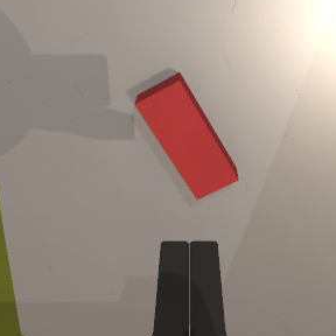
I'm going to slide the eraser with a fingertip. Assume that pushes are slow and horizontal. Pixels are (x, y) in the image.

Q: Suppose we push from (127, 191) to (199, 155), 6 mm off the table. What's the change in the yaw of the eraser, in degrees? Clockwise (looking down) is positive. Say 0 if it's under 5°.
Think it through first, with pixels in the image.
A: In the image, it goes mostly right.
The center of mass is at (188, 138).
The push's line passes below the center of mass.
Pushing right, below the center of mass, turns it counterclockwise.
Answer: -36
